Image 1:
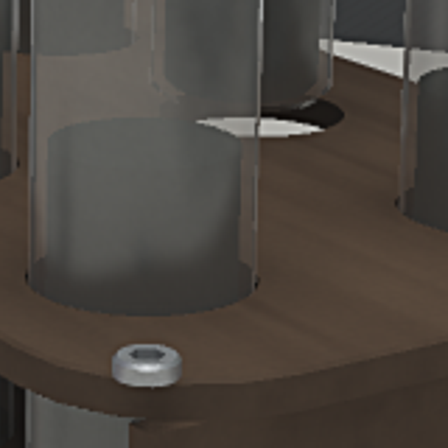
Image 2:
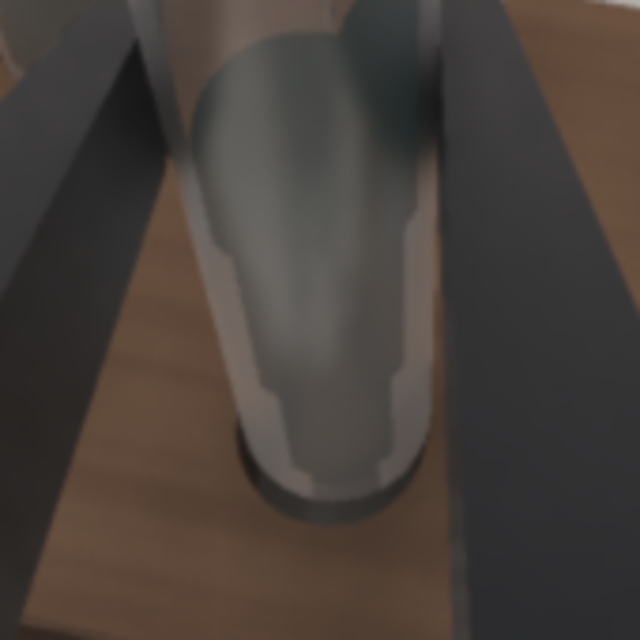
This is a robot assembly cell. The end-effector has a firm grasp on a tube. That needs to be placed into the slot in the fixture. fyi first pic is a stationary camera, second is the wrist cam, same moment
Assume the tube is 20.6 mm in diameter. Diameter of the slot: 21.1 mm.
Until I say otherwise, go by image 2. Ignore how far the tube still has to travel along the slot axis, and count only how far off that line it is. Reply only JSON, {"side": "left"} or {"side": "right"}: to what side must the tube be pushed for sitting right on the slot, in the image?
{"side": "left"}

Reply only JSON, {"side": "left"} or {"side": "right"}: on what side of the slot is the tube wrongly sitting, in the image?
{"side": "right"}

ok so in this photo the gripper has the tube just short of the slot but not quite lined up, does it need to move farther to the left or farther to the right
farther to the left

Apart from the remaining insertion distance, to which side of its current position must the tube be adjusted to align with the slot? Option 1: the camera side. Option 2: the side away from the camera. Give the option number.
1
